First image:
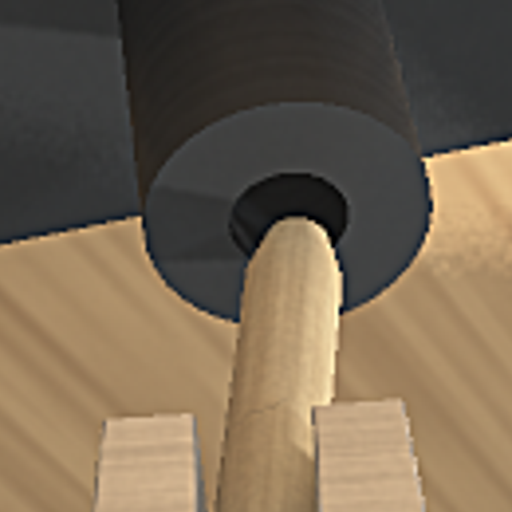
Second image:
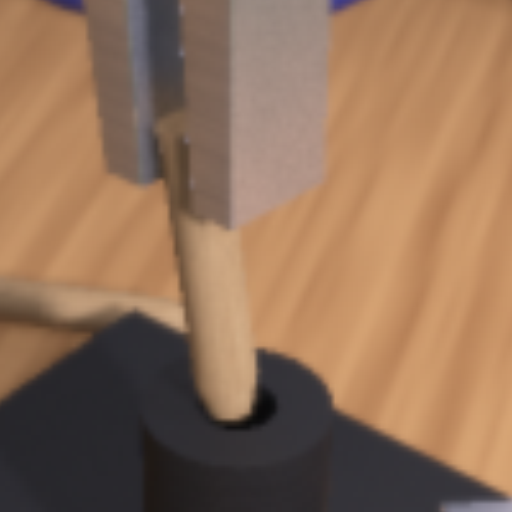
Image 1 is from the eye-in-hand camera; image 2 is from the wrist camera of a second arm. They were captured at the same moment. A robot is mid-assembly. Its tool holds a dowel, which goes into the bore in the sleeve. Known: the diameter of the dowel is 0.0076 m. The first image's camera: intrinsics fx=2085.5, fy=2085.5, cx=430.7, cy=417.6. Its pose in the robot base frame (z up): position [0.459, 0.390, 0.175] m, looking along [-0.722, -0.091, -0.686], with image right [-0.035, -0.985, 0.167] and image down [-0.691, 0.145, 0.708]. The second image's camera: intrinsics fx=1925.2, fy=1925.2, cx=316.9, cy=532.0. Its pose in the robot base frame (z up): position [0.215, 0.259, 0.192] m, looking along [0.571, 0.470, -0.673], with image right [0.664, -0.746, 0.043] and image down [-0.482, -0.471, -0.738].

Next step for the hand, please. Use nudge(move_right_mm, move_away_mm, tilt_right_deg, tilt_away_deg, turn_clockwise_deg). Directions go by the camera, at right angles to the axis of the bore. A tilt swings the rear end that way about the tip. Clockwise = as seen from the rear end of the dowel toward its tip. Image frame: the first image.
nudge(-0.4, -1.9, 11, 1, 0)

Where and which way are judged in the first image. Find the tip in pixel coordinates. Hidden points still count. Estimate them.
(297, 241)

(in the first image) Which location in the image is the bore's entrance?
(289, 220)

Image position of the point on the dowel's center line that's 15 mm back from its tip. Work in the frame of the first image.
(283, 370)

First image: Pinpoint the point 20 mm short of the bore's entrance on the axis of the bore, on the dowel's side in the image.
(321, 393)

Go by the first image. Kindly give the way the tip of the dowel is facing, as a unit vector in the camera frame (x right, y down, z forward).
[0.03, -0.71, 0.70]

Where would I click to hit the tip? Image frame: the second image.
(230, 409)

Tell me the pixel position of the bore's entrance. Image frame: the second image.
(237, 404)

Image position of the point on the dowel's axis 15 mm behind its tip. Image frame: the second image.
(214, 298)

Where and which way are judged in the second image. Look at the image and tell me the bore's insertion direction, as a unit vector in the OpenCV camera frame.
[-0.04, 0.74, 0.67]

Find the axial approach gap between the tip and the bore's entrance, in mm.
1

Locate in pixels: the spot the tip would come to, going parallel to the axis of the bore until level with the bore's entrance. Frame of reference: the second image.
(230, 413)

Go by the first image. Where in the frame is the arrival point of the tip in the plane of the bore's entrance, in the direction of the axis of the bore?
(296, 236)

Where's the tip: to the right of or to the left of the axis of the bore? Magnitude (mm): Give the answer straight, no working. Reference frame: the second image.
1 mm left

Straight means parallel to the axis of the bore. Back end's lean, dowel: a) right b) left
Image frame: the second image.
b

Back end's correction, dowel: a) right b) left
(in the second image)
a
